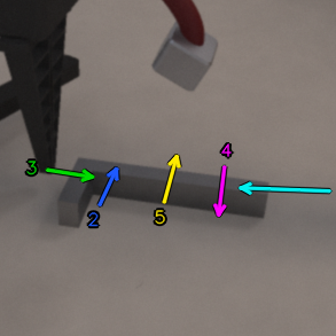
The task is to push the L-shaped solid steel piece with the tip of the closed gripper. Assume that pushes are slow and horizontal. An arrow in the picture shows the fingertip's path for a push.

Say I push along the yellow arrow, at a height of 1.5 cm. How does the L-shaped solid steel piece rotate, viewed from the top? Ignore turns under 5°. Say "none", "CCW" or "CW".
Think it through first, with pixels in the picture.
The push goes from (164, 201) to (176, 156).
In the picture, it goes mostly up.
The center of mass is at (149, 189).
The push's line passes right of the center of mass.
Pushing up, right of the center of mass, turns it counterclockwise.
Answer: CCW
